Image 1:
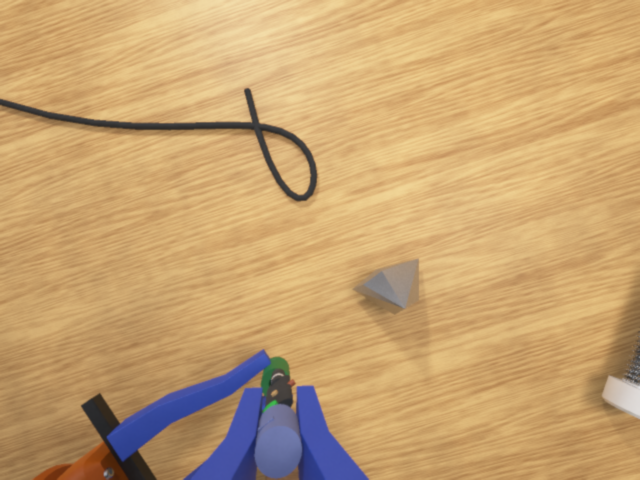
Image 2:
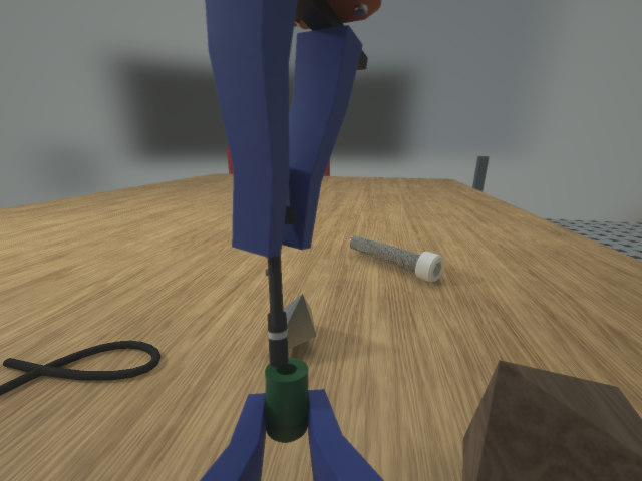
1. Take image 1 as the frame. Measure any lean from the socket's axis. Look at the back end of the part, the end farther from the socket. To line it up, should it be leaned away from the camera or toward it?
Away
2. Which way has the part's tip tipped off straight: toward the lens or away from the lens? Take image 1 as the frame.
Away from the lens, by 3°.
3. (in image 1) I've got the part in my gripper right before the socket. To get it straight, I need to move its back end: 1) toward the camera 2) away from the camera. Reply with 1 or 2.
2
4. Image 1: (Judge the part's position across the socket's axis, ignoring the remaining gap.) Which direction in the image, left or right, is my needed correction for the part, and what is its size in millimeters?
Left, 1 mm
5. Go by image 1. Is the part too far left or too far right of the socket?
right
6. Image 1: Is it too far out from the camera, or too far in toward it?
Too far in toward the camera, 5 mm.
